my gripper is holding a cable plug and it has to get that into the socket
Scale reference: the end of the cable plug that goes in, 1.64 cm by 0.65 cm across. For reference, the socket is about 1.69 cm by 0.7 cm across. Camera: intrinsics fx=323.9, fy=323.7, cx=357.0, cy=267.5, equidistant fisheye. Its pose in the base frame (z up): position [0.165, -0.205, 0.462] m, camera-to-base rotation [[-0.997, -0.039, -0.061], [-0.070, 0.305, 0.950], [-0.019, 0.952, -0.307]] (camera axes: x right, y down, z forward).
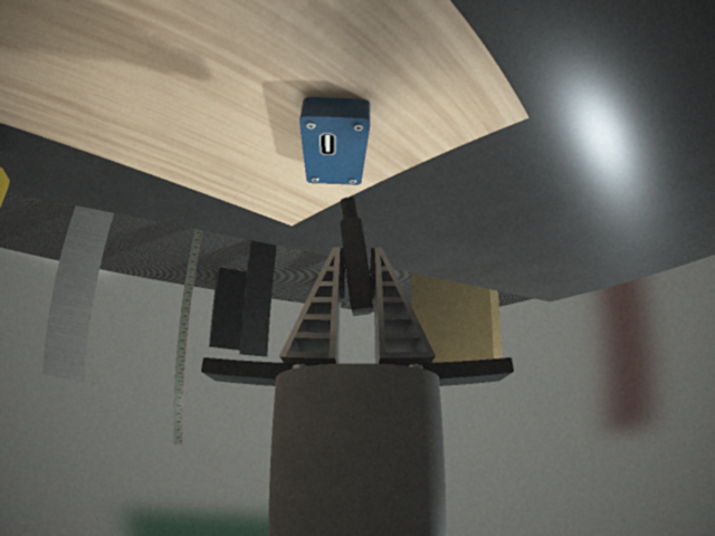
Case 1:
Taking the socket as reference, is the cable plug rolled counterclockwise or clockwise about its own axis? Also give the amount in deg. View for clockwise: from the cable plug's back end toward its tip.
Counterclockwise, 4°
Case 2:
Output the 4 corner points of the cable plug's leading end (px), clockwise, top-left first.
(340, 197), (355, 195), (355, 212), (341, 214)
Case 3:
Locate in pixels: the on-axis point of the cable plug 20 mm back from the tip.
(353, 246)
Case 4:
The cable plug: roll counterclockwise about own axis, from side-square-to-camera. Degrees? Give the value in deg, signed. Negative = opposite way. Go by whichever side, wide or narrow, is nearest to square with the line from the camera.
-2
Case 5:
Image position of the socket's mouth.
(327, 144)
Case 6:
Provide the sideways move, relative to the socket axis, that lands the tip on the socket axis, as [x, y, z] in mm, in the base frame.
[11.6, 2.2, 0.0]
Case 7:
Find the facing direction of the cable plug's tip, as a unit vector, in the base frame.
[0.15, -0.01, -0.99]
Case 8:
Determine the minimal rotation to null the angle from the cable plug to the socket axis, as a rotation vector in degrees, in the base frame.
[0, 8, 0]
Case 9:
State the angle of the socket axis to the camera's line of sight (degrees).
51°
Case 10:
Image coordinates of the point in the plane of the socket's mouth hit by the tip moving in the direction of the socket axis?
(350, 142)
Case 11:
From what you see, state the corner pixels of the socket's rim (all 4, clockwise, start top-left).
(320, 133), (334, 134), (334, 154), (321, 154)
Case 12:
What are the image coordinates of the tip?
(348, 205)
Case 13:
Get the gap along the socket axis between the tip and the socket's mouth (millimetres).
37.0 mm
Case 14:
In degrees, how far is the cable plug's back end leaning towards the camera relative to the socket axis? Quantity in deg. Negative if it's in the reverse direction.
0
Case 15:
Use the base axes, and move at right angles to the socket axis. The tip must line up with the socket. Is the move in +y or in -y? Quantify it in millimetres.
+y, 2.2 mm
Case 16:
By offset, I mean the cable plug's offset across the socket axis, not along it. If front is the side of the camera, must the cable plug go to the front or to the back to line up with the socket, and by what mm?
To the back, 2.4 mm.
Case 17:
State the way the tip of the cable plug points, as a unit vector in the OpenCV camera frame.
[-0.13, -0.95, 0.29]
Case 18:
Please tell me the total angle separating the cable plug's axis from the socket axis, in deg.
8°
